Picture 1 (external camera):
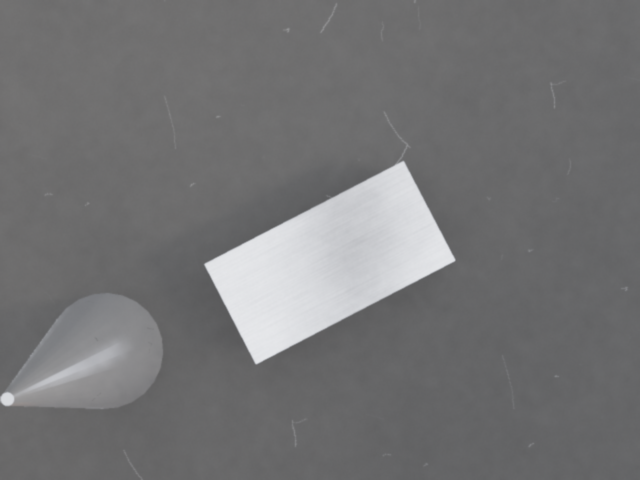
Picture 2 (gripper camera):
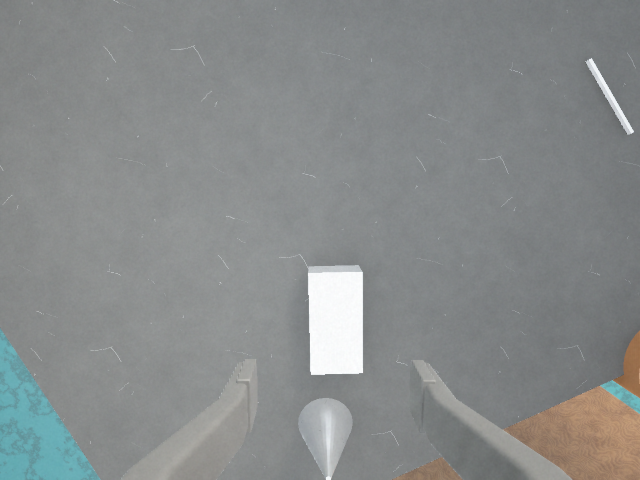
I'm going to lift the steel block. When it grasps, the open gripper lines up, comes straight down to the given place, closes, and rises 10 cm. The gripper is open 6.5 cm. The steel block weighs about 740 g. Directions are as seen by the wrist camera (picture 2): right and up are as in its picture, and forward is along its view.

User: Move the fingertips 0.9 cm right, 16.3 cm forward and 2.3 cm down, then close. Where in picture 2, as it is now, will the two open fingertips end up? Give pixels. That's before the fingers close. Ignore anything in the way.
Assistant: (299, 338) and (375, 338)

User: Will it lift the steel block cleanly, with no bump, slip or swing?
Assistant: Yes
